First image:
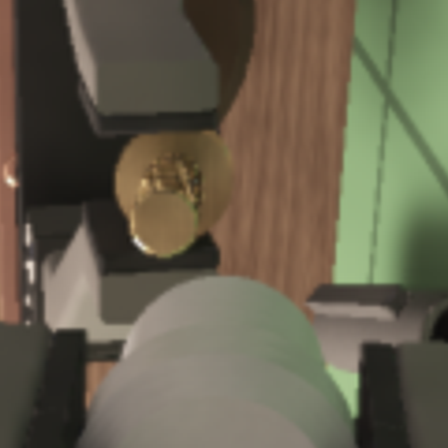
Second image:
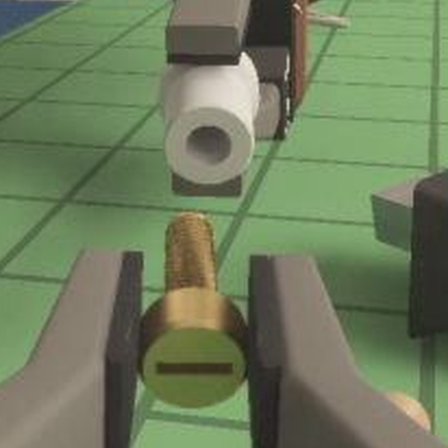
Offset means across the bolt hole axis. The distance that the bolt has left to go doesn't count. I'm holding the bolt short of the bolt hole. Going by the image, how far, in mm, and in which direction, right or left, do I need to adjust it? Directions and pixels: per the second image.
2.5 mm, right
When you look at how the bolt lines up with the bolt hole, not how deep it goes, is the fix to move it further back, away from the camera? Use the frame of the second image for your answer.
Yes
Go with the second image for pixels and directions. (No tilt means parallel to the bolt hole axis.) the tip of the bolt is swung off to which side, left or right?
left
